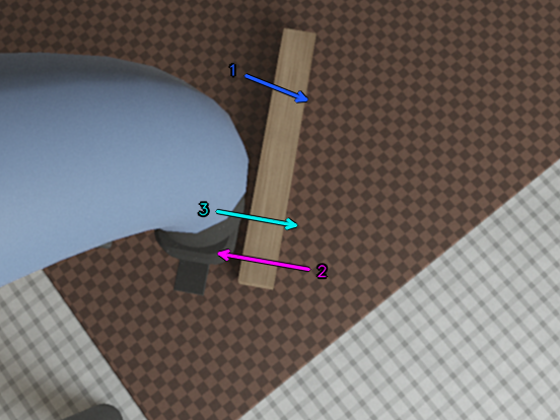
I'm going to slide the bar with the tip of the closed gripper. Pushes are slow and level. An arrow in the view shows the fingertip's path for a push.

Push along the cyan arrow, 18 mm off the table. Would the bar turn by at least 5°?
Yes.
